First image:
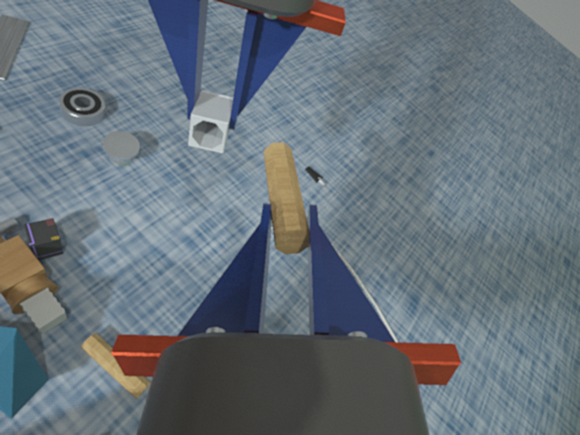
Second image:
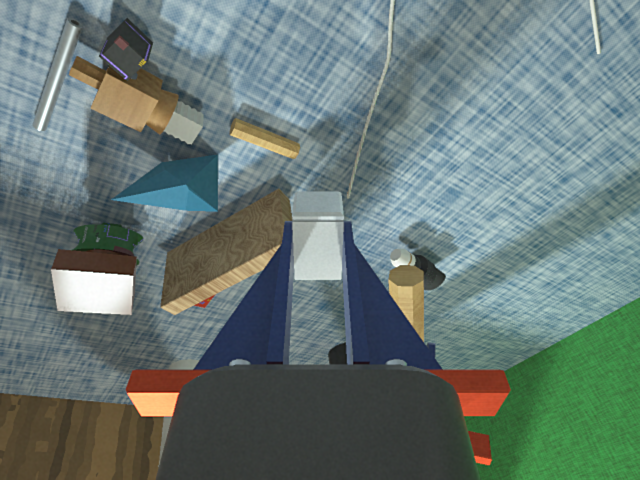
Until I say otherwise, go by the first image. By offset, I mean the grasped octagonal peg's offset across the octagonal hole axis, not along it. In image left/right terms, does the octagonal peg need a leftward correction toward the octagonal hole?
Yes
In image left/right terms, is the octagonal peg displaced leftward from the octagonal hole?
No
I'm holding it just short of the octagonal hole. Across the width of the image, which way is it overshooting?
To the right.
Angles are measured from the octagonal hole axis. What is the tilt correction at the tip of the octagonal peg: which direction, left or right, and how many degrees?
Right, 8.2°
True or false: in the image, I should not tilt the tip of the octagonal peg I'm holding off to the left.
True
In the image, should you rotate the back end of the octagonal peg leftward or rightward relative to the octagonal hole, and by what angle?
Leftward, 8.2°
